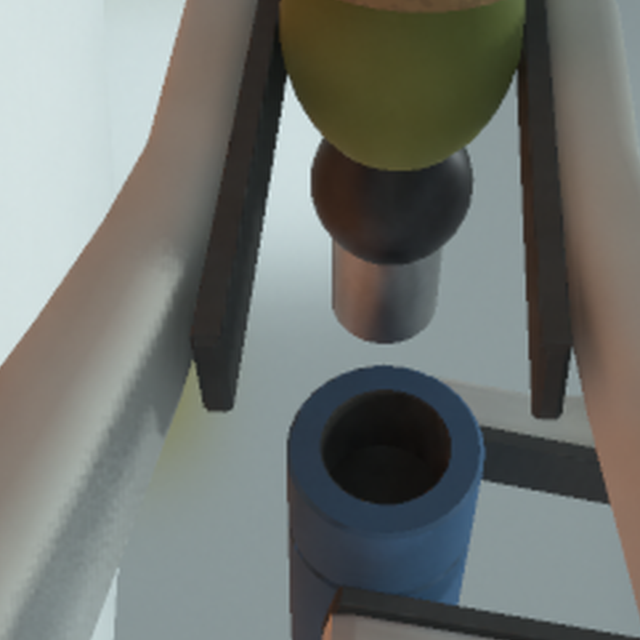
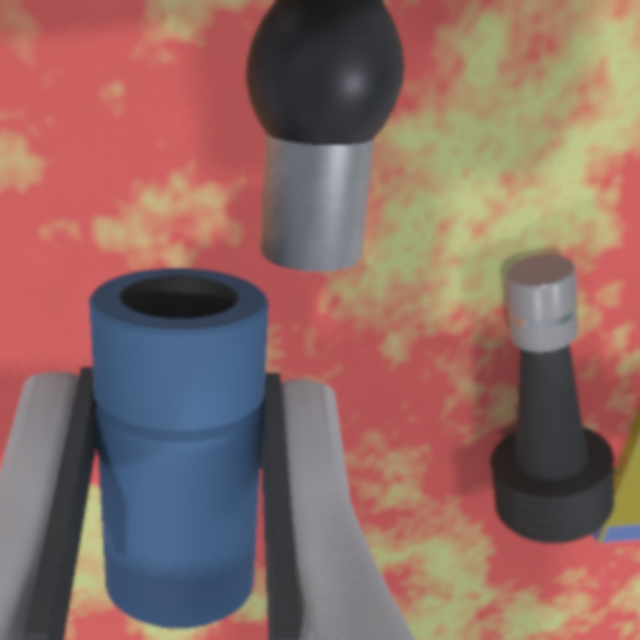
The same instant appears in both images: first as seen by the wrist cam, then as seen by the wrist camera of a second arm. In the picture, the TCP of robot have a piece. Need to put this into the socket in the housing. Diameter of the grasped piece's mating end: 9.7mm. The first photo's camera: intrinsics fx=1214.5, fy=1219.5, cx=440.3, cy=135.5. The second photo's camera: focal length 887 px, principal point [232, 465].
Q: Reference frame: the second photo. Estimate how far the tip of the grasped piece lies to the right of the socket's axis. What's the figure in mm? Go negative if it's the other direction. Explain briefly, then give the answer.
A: Tip at [310, 255], socket at [179, 296]
Gap along the axis ≈ 3.9 mm
Pushed straight in, it lands at [307, 293]
Its miss has a component of 127.8 px to the right
Scale that way ≈ 10.38 px/mm
Offset = 127.8 / 10.38 = 12.3 mm
So: +12.3
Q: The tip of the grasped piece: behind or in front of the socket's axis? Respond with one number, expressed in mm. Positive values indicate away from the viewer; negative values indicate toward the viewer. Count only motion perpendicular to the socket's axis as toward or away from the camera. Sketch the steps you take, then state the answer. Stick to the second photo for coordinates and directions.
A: The second photo: tip at [310, 255], socket at [179, 296]
The first photo: tip at [383, 303], socket at [386, 445]
Let g be the gap along the axis, d the offset away from the second photo's camera, and s the offset to the right in the second photo
s ≈ 12.3 mm
In the second photo it looks 3.9 mm out along the axis: 0.93 g + 0.35 d - 0.03 s = 3.9
In the first photo it looks -1.2 mm across the axis (right is positive): -1.0 d + 0.05 s = -1.2
Solving: g = 3.9 mm, d = 1.8 mm
So: +1.8
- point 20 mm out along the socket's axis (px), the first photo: [397, 299]
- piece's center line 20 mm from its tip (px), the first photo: [394, 146]
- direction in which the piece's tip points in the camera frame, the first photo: [-0.07, 0.72, 0.69]
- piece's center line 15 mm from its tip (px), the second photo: [323, 85]
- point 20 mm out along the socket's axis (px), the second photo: [178, 68]
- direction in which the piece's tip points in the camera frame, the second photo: [-0.03, 0.85, 0.52]
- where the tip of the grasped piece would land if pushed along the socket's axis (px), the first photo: [382, 329]
